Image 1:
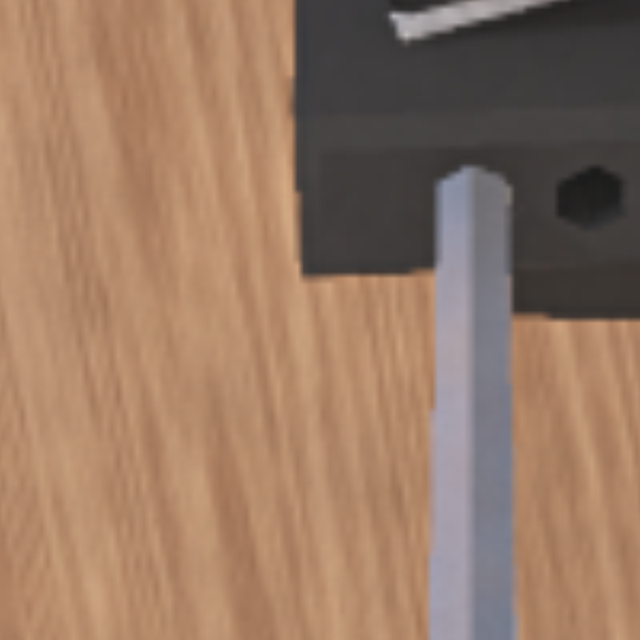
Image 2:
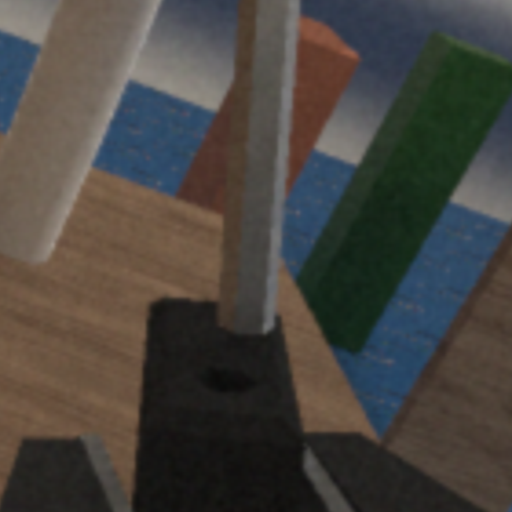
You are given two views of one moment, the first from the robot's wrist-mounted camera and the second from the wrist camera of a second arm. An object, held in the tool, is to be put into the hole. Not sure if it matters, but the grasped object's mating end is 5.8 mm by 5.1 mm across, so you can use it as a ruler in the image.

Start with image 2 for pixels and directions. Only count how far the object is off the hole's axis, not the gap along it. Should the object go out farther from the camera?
No
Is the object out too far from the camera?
Yes
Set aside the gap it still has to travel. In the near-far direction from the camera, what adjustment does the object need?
Move it nearer the camera.
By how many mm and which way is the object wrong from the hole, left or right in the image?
1.3 mm right
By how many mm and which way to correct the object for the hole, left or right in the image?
1.3 mm left
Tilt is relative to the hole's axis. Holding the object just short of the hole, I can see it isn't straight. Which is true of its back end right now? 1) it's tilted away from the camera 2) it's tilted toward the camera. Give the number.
1
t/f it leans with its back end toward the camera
false
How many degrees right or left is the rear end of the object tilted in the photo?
2° left.
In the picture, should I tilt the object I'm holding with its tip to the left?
Yes
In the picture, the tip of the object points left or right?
right
